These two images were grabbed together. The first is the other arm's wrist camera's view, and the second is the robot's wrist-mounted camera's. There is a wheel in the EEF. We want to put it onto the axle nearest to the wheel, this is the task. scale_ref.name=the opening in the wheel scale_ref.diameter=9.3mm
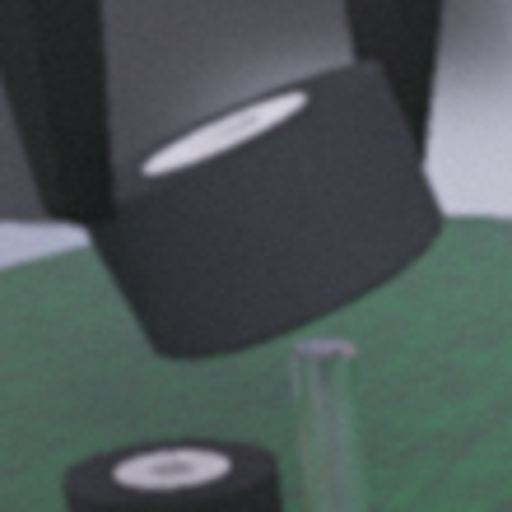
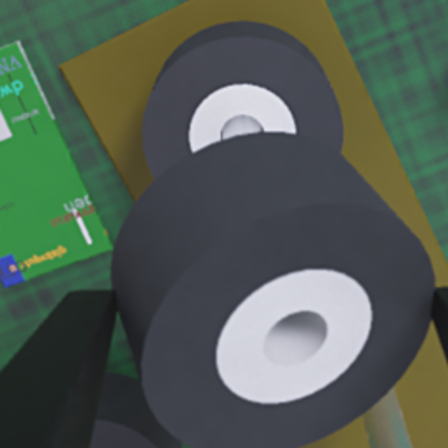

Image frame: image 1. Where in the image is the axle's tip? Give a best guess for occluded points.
(322, 345)
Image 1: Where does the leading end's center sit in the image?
(301, 283)
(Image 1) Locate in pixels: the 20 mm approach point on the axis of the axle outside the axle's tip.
(308, 187)
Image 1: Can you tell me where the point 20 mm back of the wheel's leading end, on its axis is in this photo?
(226, 135)
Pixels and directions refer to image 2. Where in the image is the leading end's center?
(244, 250)
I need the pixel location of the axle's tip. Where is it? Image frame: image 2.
(245, 212)
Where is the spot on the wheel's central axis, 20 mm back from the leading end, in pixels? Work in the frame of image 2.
(295, 336)
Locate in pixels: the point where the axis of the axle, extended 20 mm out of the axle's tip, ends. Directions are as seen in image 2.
(246, 267)
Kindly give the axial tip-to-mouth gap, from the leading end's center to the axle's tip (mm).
7.7 mm
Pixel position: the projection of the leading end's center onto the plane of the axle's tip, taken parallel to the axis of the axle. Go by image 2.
(244, 230)
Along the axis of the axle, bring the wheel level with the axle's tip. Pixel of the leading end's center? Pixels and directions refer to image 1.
(306, 342)
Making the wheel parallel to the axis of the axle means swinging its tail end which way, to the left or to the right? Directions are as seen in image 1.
Right
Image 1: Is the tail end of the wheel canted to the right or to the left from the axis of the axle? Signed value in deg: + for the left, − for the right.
22
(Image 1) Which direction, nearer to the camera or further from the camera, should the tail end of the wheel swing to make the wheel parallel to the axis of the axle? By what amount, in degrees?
Further, 4°
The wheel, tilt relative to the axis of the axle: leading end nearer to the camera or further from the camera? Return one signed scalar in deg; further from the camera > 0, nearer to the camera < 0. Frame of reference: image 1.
4
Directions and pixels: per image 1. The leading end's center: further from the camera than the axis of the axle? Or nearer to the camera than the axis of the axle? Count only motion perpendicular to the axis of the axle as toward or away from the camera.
Further
